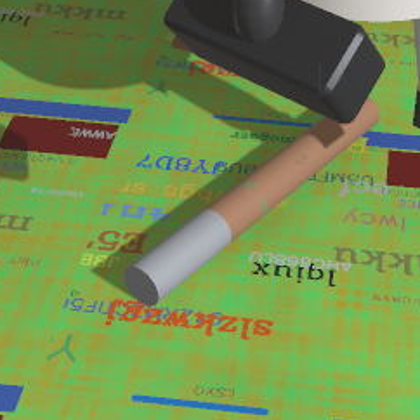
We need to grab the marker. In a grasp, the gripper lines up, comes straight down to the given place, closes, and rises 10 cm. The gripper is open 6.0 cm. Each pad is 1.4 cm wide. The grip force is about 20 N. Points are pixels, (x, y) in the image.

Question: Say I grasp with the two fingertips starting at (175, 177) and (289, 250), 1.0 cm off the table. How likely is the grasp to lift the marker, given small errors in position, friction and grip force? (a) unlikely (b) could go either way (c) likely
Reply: b
